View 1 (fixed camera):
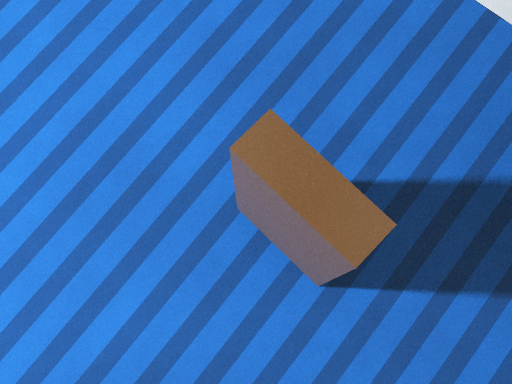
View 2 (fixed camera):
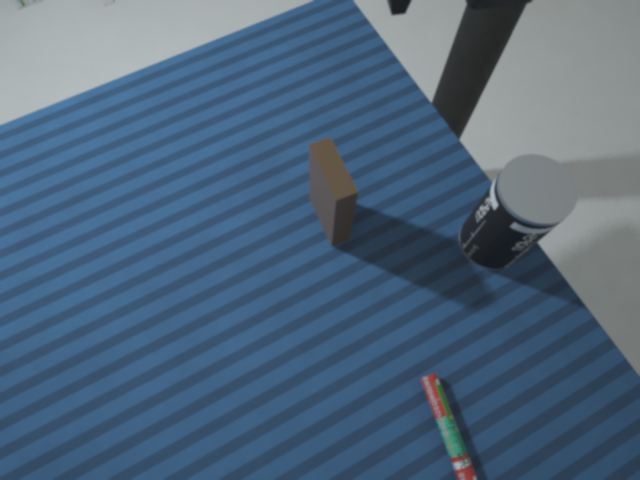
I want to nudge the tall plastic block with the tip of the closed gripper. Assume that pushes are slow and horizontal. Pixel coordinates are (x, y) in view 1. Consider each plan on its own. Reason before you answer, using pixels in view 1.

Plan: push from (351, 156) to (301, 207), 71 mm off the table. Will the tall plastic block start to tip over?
Center of mass: (298, 214)
The push is 71 mm up, and the edge of the base is 11 mm past the center of mass.
Tipping takes table friction over about 0.2, and most tables have more.
Answer: Yes

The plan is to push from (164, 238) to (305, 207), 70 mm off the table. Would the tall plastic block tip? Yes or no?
Center of mass: (298, 214)
The push is 70 mm up, and the edge of the base is 12 mm past the center of mass.
Tipping takes table friction over about 0.2, and most tables have more.
Answer: Yes
